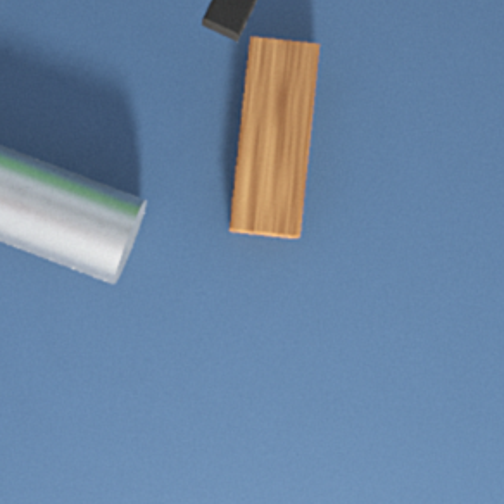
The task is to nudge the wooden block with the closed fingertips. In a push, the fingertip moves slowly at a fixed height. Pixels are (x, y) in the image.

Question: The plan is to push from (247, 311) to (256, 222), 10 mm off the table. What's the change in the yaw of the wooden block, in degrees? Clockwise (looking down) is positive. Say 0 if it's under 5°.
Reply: 0
